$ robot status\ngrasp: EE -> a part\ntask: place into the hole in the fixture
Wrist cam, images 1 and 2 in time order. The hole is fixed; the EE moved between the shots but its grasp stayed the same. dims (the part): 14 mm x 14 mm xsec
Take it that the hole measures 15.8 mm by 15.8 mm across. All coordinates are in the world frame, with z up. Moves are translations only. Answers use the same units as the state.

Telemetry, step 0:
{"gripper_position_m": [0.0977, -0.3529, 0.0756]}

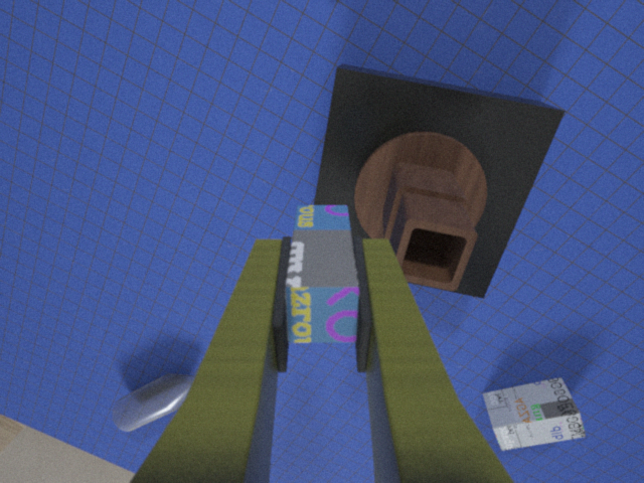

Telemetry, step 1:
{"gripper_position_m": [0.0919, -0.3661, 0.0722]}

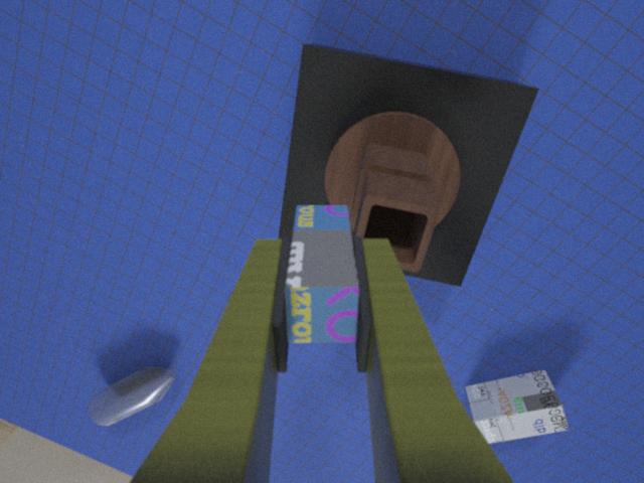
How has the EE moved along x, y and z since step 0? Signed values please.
[-0.0058, -0.0132, -0.0034]
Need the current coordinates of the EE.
[0.0919, -0.3661, 0.0722]
